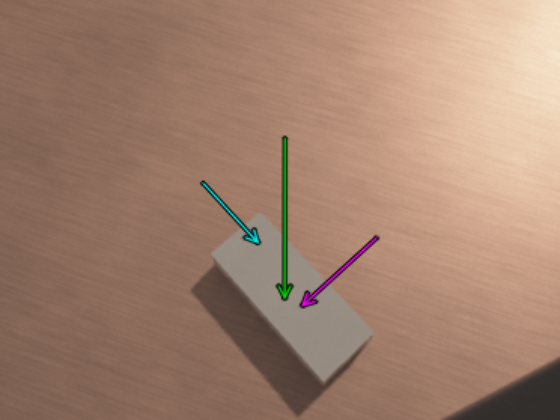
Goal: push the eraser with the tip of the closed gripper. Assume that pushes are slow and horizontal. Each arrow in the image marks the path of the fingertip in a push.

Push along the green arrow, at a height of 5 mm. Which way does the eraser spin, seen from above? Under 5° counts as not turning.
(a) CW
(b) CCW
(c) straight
b
